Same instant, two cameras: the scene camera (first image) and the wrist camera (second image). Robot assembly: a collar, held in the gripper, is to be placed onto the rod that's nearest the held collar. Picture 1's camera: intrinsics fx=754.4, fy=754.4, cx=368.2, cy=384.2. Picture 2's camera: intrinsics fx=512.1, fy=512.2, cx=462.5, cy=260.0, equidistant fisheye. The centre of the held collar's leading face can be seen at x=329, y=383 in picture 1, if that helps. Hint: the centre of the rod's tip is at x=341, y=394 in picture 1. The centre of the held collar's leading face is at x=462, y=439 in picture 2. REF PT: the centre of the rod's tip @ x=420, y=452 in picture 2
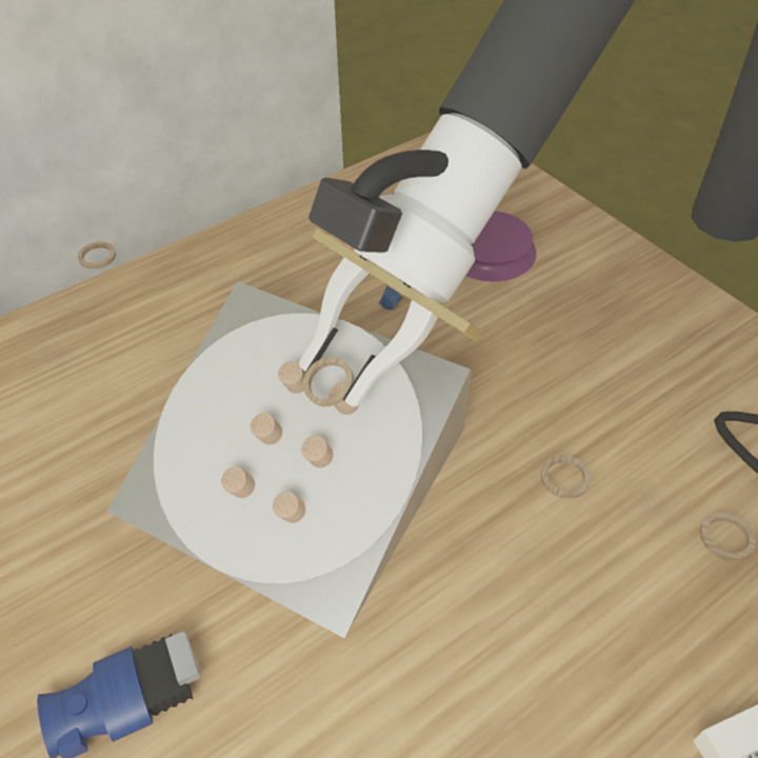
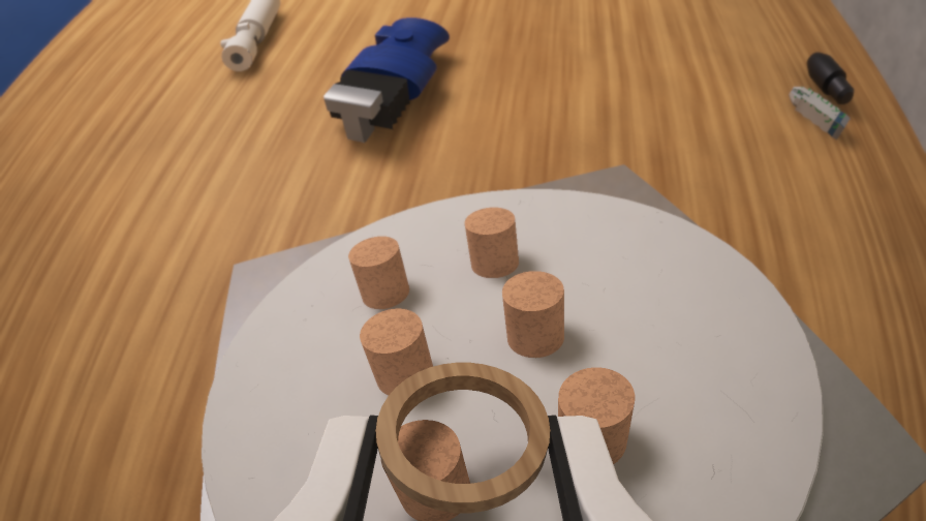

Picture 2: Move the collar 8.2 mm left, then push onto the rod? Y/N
No. Tilt the collar's rear end 7° left and 2° farther from the camera, pivoting on its leading end. Then make that move, and guide it straight on.
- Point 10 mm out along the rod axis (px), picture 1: x=337, y=388
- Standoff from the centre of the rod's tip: 3.7 mm
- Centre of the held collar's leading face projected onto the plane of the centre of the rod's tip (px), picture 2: x=465, y=450
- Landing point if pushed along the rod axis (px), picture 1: x=331, y=385

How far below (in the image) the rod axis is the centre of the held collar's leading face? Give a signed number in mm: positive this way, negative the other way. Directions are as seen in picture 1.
-5.8

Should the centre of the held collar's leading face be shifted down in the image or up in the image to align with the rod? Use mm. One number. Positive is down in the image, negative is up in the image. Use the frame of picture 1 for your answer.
5.8
